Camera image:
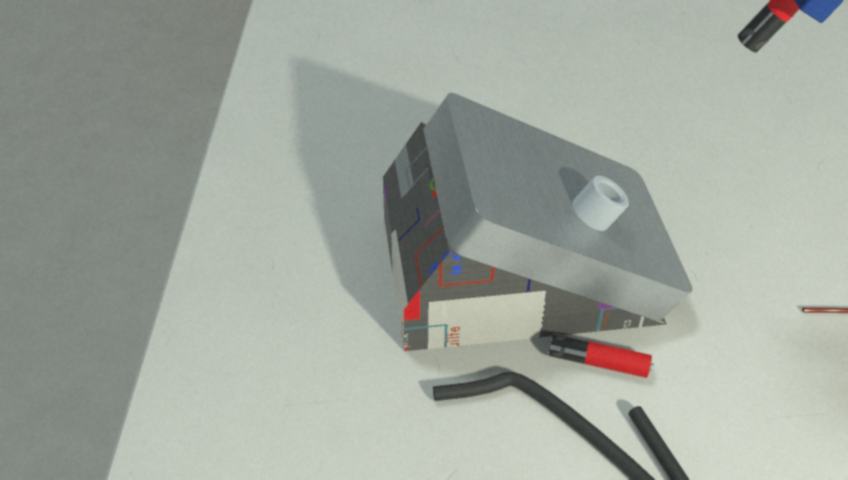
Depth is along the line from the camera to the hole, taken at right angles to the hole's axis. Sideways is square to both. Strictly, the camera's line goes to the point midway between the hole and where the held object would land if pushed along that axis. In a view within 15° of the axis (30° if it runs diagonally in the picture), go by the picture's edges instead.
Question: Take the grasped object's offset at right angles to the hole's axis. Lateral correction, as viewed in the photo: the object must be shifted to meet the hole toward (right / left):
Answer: Left

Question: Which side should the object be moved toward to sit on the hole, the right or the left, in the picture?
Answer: left
